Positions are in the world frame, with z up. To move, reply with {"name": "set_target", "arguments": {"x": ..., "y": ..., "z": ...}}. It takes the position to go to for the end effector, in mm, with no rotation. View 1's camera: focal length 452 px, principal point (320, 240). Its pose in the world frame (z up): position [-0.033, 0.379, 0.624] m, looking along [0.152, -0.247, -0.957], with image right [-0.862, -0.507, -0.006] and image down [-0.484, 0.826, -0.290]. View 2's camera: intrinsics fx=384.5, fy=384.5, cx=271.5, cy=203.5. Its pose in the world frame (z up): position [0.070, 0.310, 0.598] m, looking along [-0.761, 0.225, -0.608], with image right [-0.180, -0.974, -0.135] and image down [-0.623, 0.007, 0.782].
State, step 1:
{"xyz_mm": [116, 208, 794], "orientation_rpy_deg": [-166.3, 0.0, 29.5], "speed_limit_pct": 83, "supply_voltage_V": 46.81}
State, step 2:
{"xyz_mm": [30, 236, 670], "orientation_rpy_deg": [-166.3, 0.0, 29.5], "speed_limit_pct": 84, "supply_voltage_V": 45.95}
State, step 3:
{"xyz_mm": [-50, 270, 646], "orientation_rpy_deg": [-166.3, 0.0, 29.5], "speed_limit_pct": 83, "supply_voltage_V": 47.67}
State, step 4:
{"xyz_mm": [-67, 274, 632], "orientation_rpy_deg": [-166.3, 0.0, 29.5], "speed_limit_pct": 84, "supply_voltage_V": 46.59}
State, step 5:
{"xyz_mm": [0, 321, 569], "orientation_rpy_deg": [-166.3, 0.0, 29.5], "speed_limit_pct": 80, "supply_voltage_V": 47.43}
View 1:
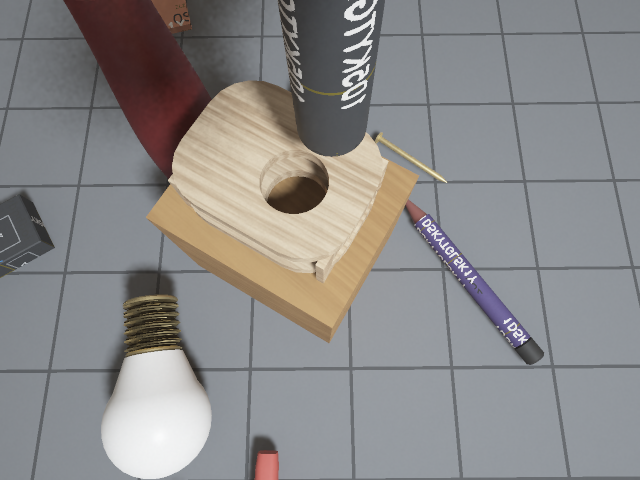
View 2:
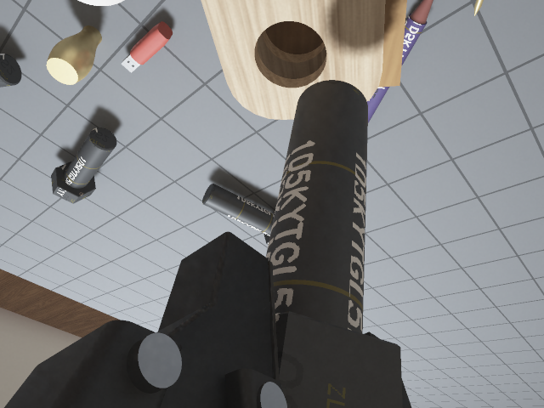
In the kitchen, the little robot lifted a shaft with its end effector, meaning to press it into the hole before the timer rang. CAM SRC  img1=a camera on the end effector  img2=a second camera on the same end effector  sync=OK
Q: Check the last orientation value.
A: [-166.3, 0.0, 29.5]

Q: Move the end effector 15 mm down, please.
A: {"name": "set_target", "arguments": {"x": 0, "y": 321, "z": 554}}

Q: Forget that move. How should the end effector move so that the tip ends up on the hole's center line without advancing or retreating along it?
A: {"name": "set_target", "arguments": {"x": 6, "y": 334, "z": 569}}
